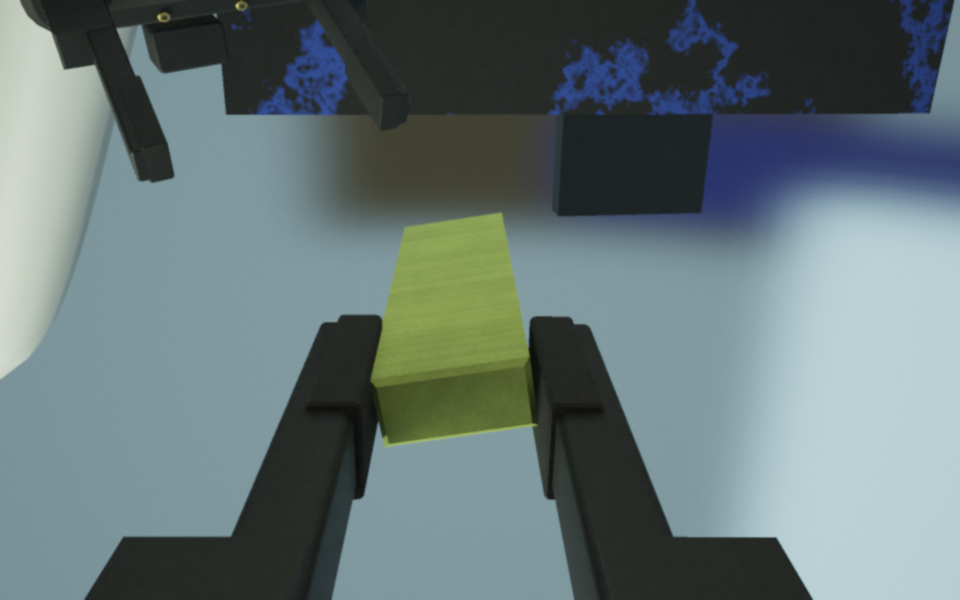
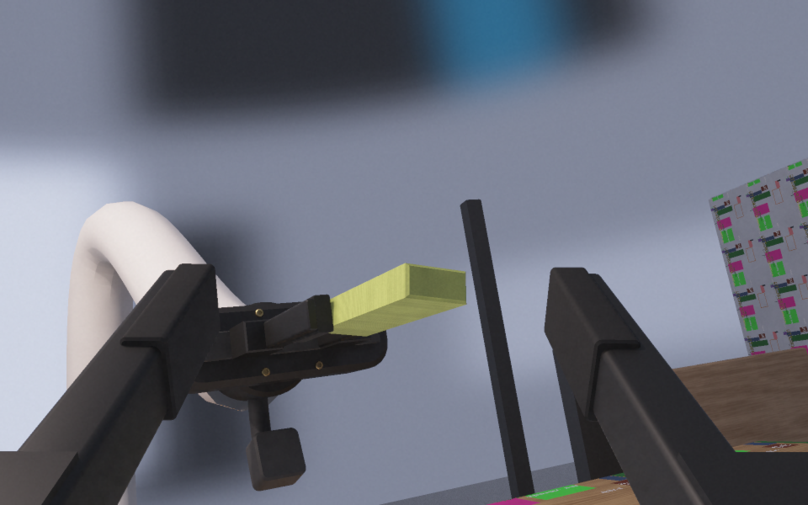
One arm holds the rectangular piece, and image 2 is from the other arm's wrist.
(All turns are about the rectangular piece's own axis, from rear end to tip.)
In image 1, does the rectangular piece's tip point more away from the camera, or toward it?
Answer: away
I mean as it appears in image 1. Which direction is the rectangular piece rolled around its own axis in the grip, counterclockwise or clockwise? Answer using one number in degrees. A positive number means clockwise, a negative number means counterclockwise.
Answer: -9.6
